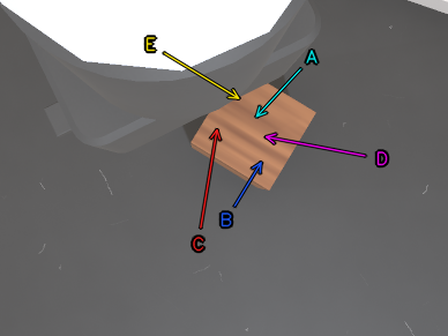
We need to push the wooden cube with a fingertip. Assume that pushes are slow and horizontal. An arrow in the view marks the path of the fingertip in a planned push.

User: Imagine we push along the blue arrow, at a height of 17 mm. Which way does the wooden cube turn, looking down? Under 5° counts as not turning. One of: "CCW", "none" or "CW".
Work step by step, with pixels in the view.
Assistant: The push goes from (234, 206) to (260, 162).
In the view, it goes mostly up.
The center of mass is at (248, 131).
The push's line passes right of the center of mass.
Pushing up, right of the center of mass, turns it counterclockwise.
Answer: CCW
